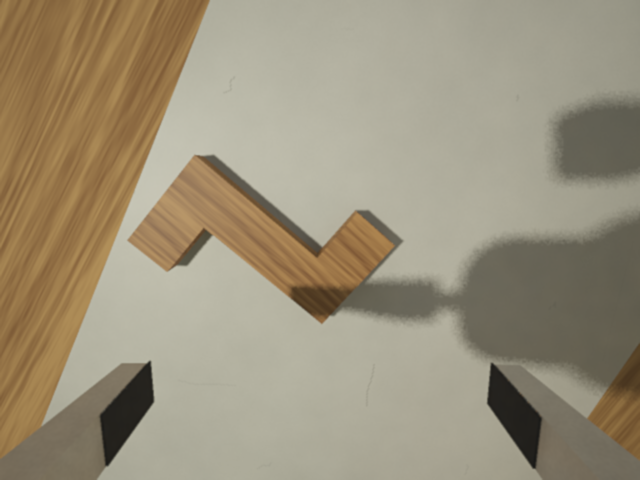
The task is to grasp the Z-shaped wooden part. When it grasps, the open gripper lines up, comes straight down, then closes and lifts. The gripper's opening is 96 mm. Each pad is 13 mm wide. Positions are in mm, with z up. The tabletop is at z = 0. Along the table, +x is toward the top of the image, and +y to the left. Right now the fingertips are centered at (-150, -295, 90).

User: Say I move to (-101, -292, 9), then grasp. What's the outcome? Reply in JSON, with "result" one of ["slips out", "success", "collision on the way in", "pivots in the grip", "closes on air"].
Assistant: {"result": "collision on the way in"}

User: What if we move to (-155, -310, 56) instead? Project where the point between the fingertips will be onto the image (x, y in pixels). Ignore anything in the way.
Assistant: (361, 343)

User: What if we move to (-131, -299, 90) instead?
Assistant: (336, 319)
